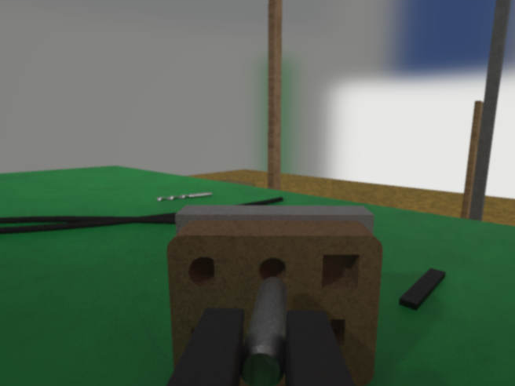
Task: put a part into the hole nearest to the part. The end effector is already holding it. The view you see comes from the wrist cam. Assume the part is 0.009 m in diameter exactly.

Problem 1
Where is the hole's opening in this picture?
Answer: (273, 272)
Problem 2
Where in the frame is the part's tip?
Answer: (273, 289)
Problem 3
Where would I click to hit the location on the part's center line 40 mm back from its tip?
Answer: (261, 370)
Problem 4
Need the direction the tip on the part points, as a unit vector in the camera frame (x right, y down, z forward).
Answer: [0.03, -0.07, 1.00]
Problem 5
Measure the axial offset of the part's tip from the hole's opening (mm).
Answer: 10.0 mm
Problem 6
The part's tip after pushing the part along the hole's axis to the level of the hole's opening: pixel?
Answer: (273, 275)
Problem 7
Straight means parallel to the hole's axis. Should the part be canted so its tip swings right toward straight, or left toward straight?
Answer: Left
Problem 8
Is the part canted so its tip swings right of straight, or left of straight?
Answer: Right
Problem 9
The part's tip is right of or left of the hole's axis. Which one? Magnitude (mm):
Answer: Right, 0.1 mm
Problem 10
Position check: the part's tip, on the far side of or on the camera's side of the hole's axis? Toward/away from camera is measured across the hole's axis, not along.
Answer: Far side
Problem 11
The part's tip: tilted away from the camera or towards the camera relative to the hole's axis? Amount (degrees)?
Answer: Away, 6°
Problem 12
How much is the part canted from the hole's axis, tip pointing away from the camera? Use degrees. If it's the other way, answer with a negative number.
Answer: 6
